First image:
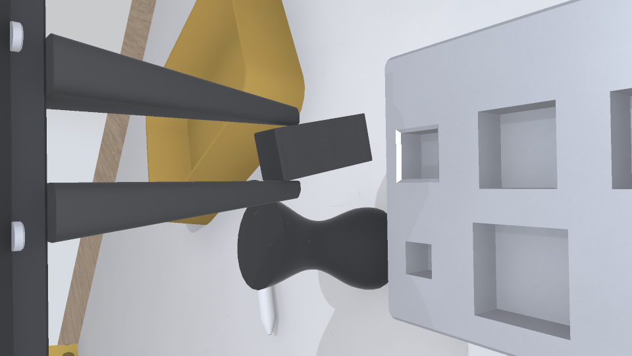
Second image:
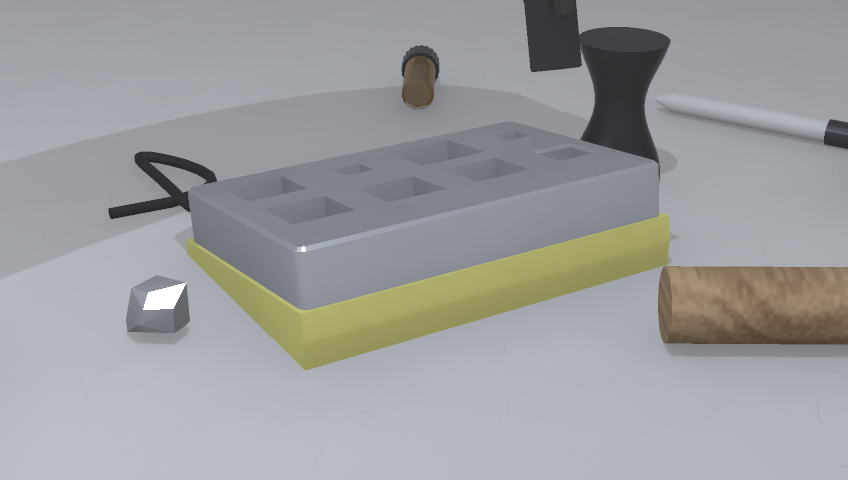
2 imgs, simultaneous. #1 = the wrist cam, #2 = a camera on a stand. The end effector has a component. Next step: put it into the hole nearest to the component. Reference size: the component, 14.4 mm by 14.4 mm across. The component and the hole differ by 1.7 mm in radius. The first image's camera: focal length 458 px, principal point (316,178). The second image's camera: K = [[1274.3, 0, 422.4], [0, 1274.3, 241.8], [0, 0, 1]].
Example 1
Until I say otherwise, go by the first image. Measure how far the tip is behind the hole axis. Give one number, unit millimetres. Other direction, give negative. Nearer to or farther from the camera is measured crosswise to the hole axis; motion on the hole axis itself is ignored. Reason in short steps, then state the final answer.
The first image: tip at (355,138), hole at (416,154)
The second image: tip at (556,69), hole at (565,151)
Let g be the gap along the axis, d the offset away from the first image's camera, and s the offset downward in the first image
s ≈ -4.5 mm
In the first image it looks 19.0 mm out along the axis: 0.66 g + 0.75 d + 0.01 s = 19.0
In the second image it looks 32.2 mm out along the axis: 0.97 g + 0.13 d + 0.21 s = 32.2
Solving: g = 34.9 mm, d = -5.3 mm
Final answer: -5.3
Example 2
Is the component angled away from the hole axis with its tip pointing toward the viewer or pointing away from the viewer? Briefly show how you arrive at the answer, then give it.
If it were straight, the component would be seen about 49° from end-on
It's seen about 53° from end-on
Its back end leans 53 - 49 = 4° away from the viewer, so its tip points toward the viewer
Final answer: toward
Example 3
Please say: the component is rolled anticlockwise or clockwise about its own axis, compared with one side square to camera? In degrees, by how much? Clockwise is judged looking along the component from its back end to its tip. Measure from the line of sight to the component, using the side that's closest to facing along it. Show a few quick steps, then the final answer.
Across its tip, its midline runs from (351,117) to (359,159)
Square to the camera, that would run from (351,118) to (359,159)
So it's rolled about 2° clockwise
Final answer: 2 deg clockwise
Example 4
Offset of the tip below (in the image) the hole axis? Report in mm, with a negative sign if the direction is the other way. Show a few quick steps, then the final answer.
Tip at (355,138), hole at (416,154)
Gap along the axis ≈ 35.0 mm
Pushed straight in, it lands at (429,143)
Its miss has a component of 12.4 px toward the top of the picture
Scale that way ≈ 2.75 px/mm
Offset = 12.4 / 2.75 = 4.5 mm
Final answer: -4.5
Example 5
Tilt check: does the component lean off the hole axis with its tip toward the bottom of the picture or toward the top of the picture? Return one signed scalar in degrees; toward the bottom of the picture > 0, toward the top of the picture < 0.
-12
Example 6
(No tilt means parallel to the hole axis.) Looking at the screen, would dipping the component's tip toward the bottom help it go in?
Yes
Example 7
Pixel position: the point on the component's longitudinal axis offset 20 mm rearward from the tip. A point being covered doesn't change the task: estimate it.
(301,149)
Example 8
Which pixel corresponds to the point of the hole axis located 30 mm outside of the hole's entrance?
(355,152)
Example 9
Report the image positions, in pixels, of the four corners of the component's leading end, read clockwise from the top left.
(339,120), (364,115), (372,158), (346,160)
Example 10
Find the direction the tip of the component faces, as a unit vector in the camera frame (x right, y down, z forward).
[0.83, -0.20, 0.52]
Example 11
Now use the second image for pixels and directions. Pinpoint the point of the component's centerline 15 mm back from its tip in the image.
(552,31)
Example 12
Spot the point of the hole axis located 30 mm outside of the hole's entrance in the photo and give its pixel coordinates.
(563,78)
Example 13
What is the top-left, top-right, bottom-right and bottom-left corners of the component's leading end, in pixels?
(532,72), (552,69), (579,67), (559,69)
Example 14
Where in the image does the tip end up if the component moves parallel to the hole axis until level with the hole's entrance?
(559,155)
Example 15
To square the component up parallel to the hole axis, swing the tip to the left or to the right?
left
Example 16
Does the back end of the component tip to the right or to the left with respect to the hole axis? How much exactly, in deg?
3 deg left
